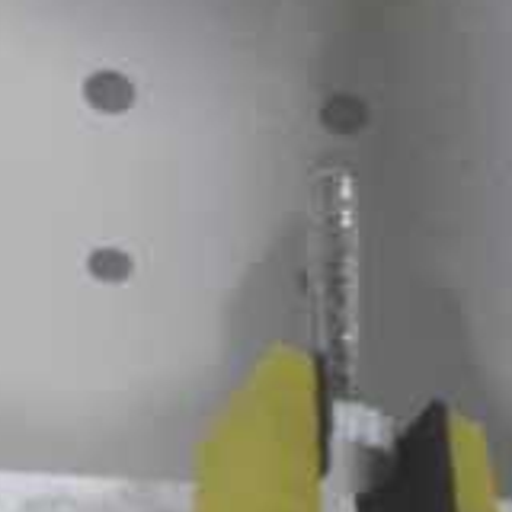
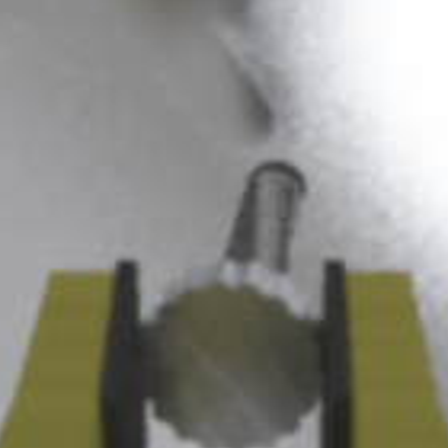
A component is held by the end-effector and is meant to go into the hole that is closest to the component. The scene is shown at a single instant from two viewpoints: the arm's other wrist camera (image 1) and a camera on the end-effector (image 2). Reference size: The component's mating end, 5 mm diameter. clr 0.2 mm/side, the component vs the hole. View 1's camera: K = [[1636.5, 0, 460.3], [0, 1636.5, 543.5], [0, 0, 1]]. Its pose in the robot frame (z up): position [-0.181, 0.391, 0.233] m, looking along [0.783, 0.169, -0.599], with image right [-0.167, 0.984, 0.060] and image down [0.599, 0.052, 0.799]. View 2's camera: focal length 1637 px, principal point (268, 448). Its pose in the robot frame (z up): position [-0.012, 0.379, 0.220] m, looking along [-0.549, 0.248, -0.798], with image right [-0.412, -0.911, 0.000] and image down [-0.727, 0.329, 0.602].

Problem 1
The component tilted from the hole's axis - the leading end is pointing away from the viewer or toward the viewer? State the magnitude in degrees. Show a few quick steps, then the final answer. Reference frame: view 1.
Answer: Leading end at (333, 183)
30 mm back along its center line: (333, 438)
If it were straight, that would be at (338, 402)
The difference has a component of 40.6 px away from the viewer
At about 7.1 px/mm, that's 40.6 / 7.1 = 5.7 mm
Its tail end leans asin(5.7 / 30) = 11° that way, so its leading end points toward the viewer
Final answer: 11° toward
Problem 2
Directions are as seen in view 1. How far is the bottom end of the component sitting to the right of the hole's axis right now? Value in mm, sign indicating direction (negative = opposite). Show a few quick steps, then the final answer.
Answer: Leading end at (333, 183), hole at (344, 115)
Gap along the axis ≈ 7.6 mm
Pushed straight in, it lands at (332, 136)
Its miss has a component of 12.4 px to the left
Scale that way ≈ 9.57 px/mm
Offset = 12.4 / 9.57 = 1.3 mm
Final answer: -1.3
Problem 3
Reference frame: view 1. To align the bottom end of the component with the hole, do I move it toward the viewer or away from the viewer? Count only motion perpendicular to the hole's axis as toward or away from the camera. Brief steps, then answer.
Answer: View 1: leading end at (333, 183), hole at (344, 115)
View 2: leading end at (272, 200), hole at (276, 188)
Let g be the gap along the axis, d the offset away from view 1's camera, and s the offset to the right in view 1
s ≈ -1.3 mm
In view 1 it looks 6.8 mm out along the axis: 0.62 g + 0.78 d = 6.8
In view 2 it looks 0.9 mm out along the axis: 0.47 g - 0.76 d + 0.46 s = 0.9
Solving: g = 7.6 mm, d = 2.7 mm
Final answer: Toward
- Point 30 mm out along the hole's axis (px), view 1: (350, 321)
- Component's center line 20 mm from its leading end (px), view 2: (248, 292)
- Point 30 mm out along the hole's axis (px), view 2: (277, 390)
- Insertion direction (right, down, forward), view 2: [0.00, -0.60, 0.80]
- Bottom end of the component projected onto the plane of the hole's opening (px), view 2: (272, 156)
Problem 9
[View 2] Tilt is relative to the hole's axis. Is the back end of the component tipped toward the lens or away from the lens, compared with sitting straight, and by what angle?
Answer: Toward the lens, 10°
